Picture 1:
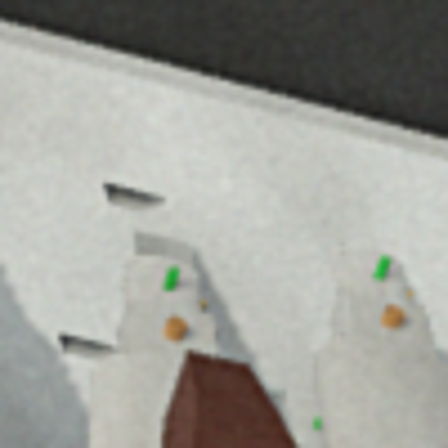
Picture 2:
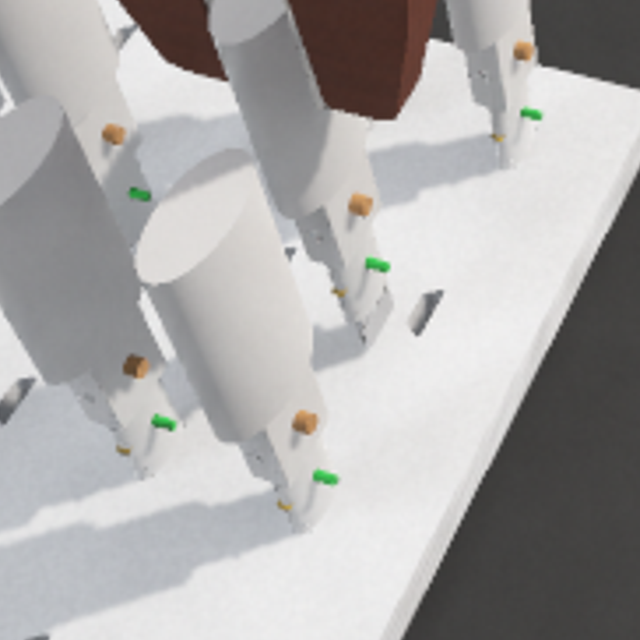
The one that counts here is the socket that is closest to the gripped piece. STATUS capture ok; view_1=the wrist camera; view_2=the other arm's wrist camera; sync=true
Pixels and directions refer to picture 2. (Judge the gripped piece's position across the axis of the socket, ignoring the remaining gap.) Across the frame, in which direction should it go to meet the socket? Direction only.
right
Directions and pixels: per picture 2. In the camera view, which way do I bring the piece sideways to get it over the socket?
To the right
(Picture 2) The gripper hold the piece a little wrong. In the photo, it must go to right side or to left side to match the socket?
Right side
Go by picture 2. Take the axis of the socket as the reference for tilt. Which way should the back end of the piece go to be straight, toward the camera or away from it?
Away from the camera, by 2°.
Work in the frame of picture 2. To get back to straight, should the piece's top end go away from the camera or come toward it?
Away
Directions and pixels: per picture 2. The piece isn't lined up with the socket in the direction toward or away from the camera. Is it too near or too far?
Too near
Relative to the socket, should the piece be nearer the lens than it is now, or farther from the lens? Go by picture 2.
Farther
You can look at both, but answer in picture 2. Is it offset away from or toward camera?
Toward
